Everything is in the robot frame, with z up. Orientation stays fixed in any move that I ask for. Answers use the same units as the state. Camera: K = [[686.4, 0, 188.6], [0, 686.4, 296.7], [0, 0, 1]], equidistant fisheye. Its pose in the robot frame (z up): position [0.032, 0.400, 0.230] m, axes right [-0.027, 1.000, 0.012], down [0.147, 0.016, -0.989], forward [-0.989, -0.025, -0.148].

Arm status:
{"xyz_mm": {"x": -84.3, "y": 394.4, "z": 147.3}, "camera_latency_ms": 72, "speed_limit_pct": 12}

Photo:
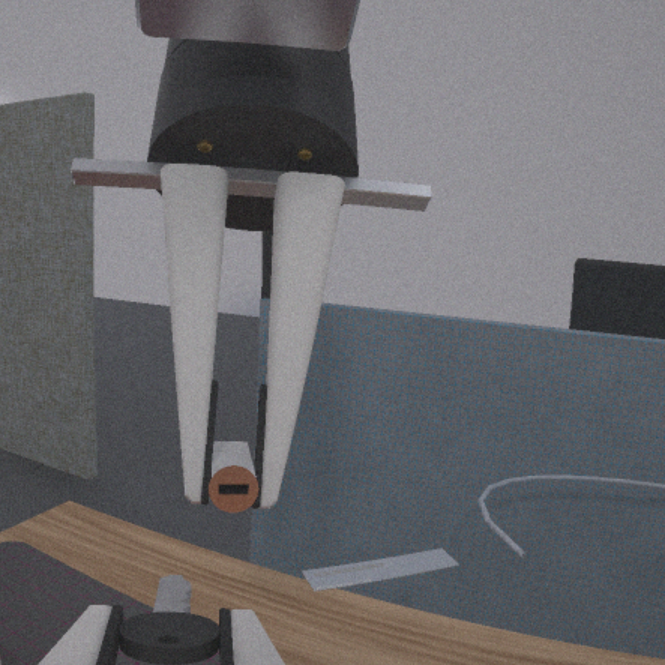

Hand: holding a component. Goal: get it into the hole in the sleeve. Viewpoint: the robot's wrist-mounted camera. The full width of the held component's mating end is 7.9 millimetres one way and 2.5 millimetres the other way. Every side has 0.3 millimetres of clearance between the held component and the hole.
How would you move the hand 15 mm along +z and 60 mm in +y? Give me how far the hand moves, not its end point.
{"x": 0.0, "y": 60.0, "z": 15.0}
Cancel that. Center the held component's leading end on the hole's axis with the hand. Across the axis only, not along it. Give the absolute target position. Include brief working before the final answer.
Now at {"x": -84.3, "y": 394.4, "z": 147.3}
Move by {"x": -1.8, "y": 14.4, "z": 15.4}
x: -84.3 - 1.8 = -86.1
y: 394.4 + 14.4 = 408.8
z: 147.3 + 15.4 = 162.7
Answer: {"x": -86.1, "y": 408.8, "z": 162.7}
